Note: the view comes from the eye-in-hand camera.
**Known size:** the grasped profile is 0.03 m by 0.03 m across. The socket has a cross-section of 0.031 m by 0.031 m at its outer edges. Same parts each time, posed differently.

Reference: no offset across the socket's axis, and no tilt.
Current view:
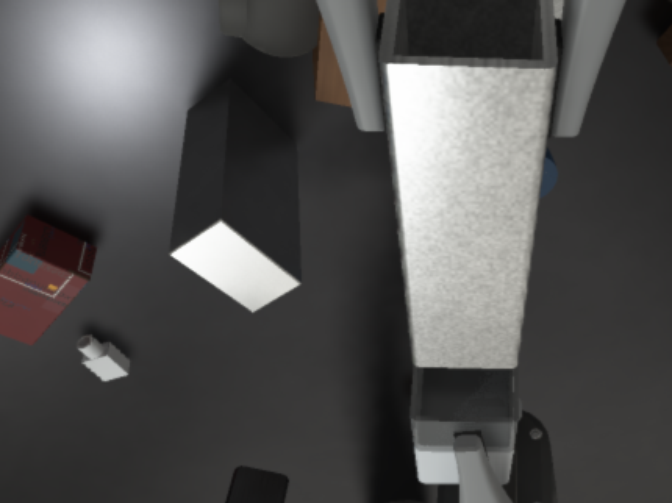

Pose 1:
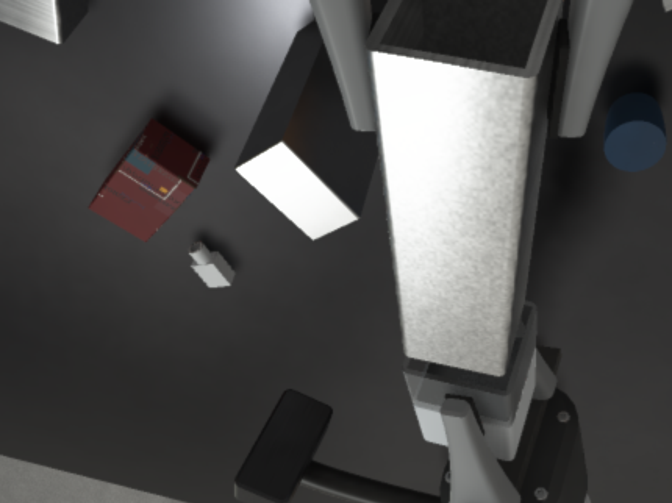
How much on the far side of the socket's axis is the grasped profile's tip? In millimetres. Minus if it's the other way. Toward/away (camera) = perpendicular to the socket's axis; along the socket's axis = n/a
-2.1

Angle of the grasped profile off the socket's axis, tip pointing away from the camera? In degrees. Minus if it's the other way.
-2

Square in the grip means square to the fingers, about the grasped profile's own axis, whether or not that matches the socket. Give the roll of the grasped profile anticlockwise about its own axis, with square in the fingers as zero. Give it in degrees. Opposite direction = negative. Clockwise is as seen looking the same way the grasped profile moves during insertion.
-13
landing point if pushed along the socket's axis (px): [468, 343]

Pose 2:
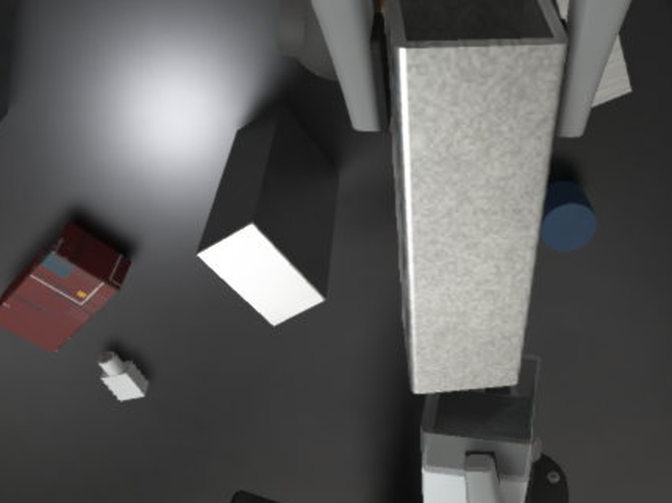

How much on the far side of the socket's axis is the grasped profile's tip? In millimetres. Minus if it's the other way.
0.4

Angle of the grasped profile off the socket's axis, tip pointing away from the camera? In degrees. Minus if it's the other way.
0

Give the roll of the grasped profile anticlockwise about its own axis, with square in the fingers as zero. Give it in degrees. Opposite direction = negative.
9
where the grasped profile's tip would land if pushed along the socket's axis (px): [457, 389]

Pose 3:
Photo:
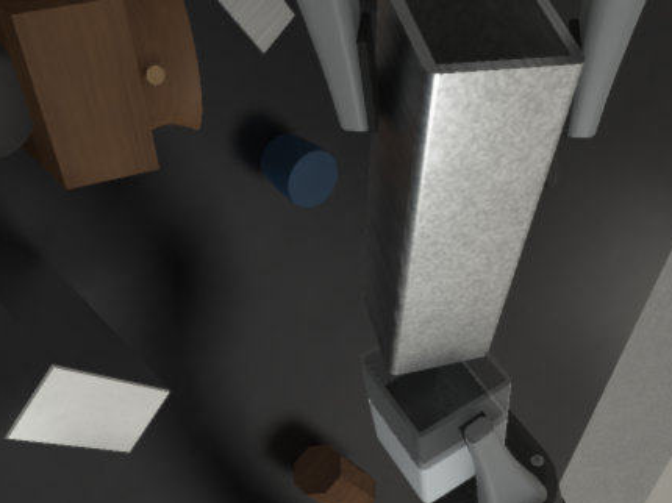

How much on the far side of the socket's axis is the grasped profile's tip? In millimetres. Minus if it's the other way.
7.9

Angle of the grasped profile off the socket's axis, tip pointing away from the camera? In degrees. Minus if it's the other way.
1

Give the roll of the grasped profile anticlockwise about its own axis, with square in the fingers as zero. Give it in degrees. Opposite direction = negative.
21
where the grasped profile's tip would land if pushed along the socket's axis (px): [427, 347]

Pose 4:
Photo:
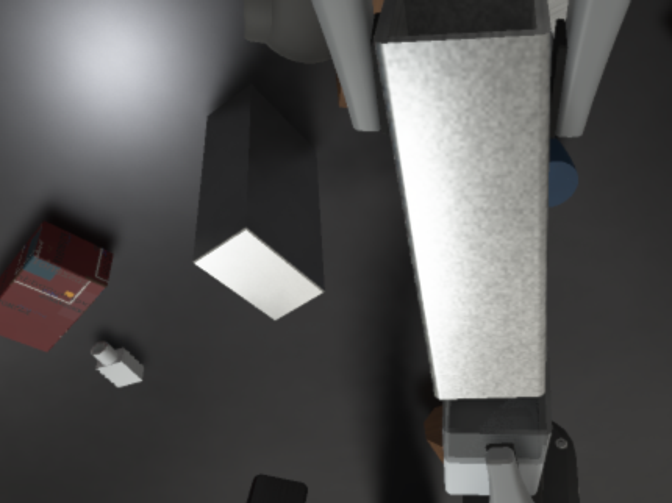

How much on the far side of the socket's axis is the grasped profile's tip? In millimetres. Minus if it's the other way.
-7.6

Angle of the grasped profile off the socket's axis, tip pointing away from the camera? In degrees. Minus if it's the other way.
-9

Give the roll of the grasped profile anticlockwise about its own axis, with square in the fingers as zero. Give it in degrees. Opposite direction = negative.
0
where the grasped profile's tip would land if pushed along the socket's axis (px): [486, 406]

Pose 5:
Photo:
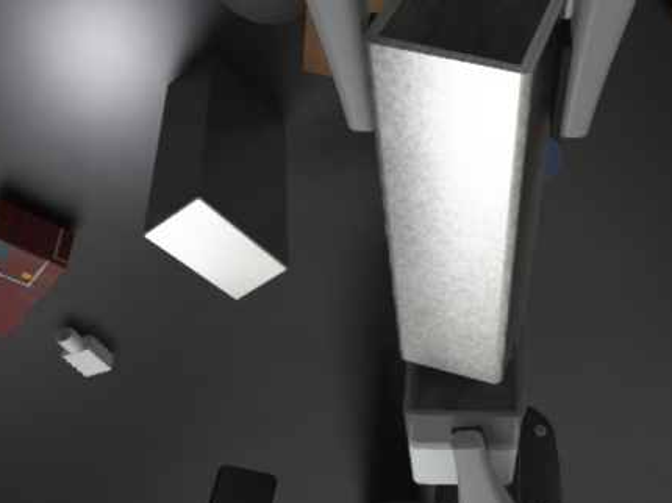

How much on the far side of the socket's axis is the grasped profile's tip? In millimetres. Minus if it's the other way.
6.1

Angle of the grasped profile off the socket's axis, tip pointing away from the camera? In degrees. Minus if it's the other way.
-2

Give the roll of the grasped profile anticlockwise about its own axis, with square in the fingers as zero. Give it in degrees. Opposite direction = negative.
-16
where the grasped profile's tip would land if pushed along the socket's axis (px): [464, 348]

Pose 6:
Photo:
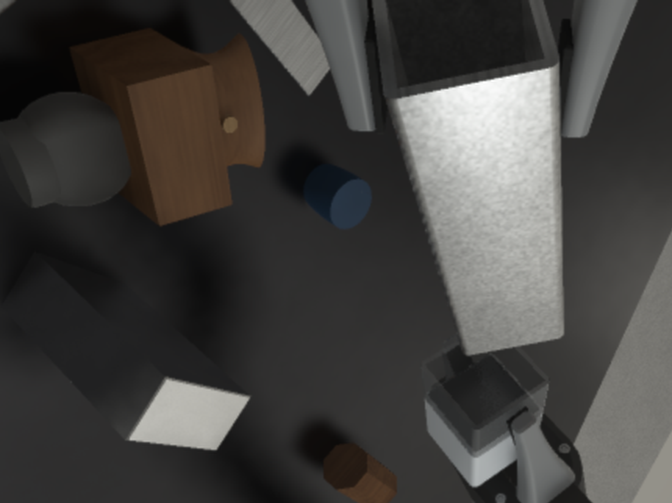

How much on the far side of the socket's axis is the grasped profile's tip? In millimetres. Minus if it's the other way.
-5.3

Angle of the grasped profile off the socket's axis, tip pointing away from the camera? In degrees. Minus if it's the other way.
7

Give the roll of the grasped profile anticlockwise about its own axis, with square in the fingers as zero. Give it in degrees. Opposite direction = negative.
9
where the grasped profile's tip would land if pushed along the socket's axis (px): [498, 386]
